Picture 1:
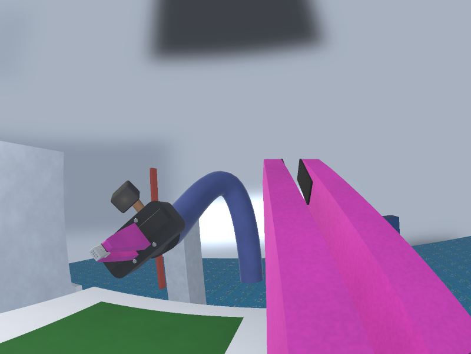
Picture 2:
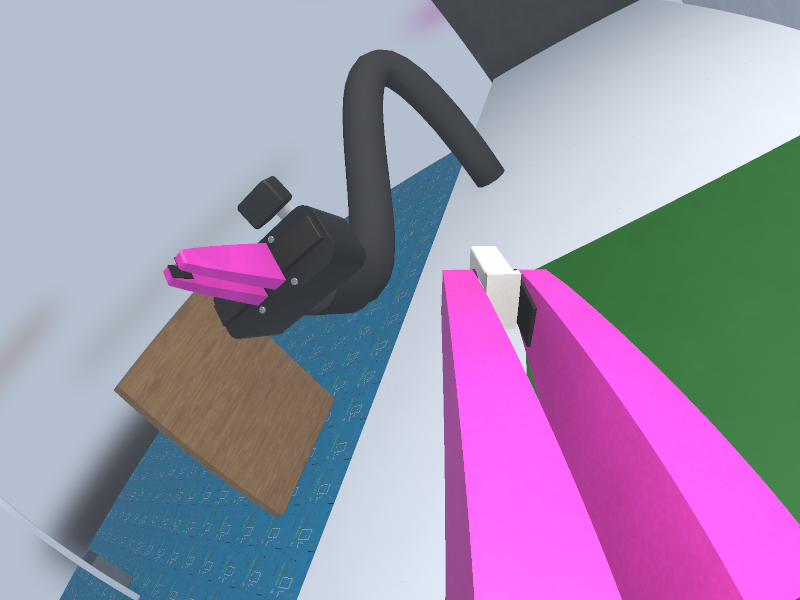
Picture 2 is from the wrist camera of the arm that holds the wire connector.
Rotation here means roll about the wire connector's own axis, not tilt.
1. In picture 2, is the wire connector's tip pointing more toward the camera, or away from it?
Away
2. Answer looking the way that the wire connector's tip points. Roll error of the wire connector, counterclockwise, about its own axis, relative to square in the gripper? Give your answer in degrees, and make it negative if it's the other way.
1
